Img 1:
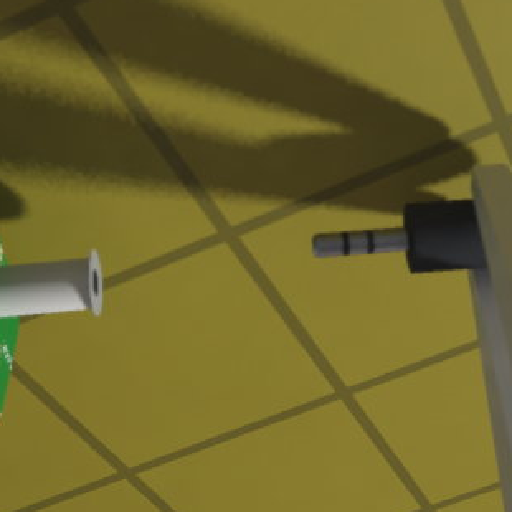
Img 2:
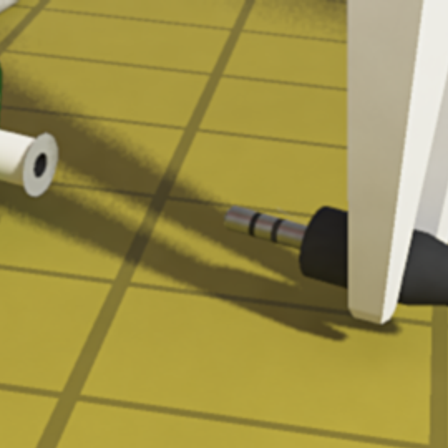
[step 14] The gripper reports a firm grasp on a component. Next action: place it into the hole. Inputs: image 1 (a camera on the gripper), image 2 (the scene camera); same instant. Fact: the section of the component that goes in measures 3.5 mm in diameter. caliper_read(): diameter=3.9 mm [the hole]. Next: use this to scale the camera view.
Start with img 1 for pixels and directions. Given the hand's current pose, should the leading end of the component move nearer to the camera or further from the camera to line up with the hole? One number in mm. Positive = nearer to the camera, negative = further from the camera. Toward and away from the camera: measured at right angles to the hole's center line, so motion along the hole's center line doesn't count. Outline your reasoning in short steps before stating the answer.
Img 1: tip at [312, 246], hole at [95, 282]
Img 2: tip at [228, 216], hole at [40, 165]
Let g be the gap along the axis, d the offset away from img 1's camera, and s the offset downward in img 1
s ≈ -2.2 mm
In img 1 it looks 30.0 mm out along the axis: 0.98 g + 0.19 d = 30.0
In img 2 it looks 0.6 mm across the axis (down is positive): 0.9 d - 0.44 s = 0.6
Solving: g = 30.7 mm, d = -0.4 mm
=> -0.4

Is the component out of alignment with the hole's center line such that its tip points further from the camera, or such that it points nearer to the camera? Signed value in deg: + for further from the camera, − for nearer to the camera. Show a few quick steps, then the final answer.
If it were straight, the component would be seen about 92° from end-on
It's seen about 94° from end-on
Its back end leans 94 - 92 = 2° further from the camera, so its tip points nearer to the camera
=> -2

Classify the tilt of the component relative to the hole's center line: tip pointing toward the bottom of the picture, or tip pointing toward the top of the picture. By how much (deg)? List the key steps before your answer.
Tip at [312, 246]
20 mm back along its center line: [449, 235]
If it were straight, that would be at [450, 233]
The difference has a component of 2.2 px toward the bottom of the picture
At about 6.94 px/mm, that's 2.2 / 6.94 = 0.3 mm
Its back end leans asin(0.3 / 20) = 1° that way, so its tip points toward the top of the picture
=> 1° up

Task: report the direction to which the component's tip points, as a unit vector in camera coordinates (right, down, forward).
[-0.99, 0.07, -0.12]

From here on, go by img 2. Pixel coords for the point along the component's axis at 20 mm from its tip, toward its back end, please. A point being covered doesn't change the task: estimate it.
[356, 252]

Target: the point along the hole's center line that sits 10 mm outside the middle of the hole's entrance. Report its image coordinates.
[98, 179]

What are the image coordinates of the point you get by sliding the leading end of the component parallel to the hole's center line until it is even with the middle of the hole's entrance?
[46, 171]

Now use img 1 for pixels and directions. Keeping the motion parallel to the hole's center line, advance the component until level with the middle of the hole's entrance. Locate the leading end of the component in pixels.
[93, 266]
